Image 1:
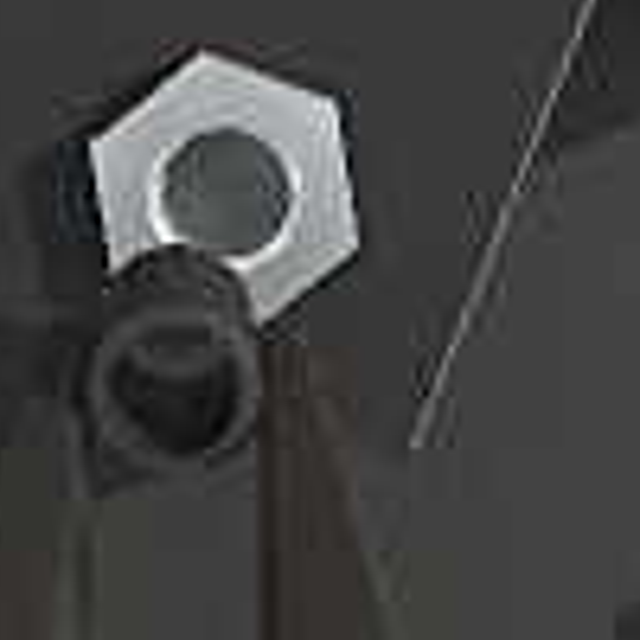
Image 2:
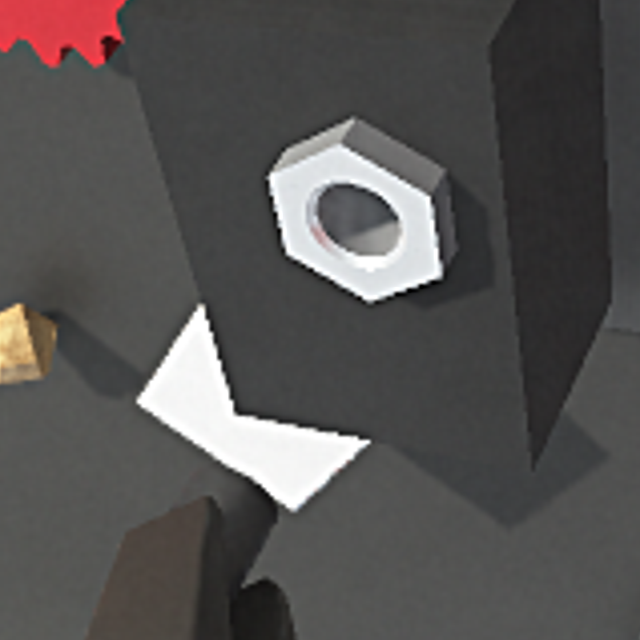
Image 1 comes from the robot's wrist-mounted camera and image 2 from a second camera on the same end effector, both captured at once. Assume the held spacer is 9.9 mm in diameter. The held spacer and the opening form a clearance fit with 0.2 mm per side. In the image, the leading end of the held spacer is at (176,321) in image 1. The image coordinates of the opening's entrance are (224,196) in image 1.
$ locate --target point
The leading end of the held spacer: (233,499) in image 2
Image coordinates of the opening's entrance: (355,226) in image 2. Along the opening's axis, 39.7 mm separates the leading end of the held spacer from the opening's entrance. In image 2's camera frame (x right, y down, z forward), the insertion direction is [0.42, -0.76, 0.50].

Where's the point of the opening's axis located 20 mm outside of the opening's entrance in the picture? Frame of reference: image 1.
(221,234)
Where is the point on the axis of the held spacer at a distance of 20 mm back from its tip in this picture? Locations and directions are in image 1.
(173,392)
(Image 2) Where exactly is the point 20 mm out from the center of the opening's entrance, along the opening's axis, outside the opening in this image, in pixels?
(281,348)
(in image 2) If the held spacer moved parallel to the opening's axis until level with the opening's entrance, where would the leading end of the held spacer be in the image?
(384,241)
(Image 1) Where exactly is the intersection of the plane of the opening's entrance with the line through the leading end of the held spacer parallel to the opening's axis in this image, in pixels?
(191,229)
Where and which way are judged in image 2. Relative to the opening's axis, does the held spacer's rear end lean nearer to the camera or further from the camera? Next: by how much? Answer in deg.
Nearer, 2 degrees
